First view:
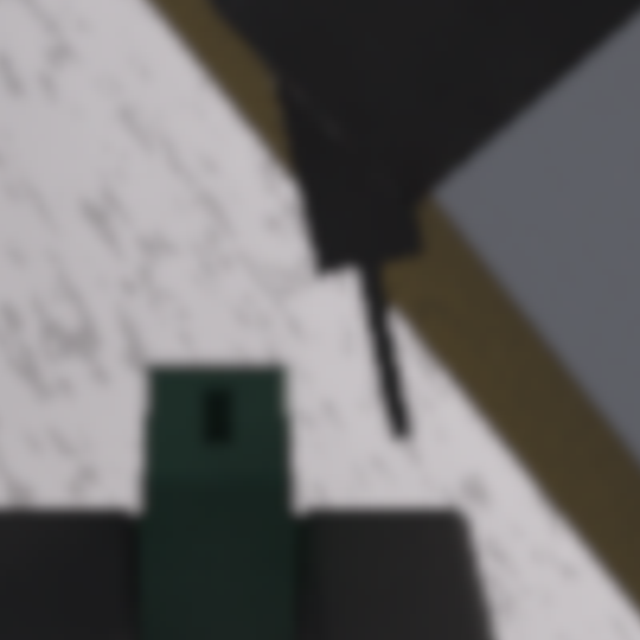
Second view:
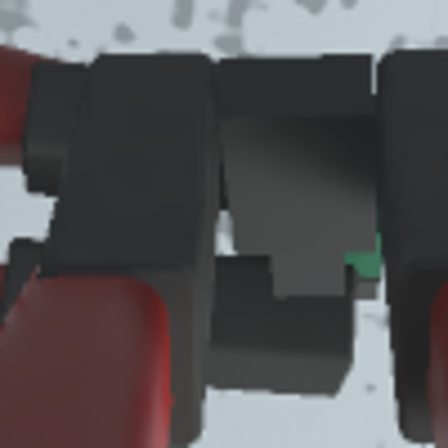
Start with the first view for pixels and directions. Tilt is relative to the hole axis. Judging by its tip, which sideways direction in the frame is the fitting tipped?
Right
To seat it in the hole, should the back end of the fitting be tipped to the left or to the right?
right
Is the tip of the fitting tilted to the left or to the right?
The tip is tilted to the right.
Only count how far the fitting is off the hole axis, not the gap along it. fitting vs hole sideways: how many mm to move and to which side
10.1 mm, left
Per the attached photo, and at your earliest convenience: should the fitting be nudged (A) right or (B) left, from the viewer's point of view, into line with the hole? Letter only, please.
B
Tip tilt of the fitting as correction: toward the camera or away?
As correction, the tip should be tilted 3° toward the camera.
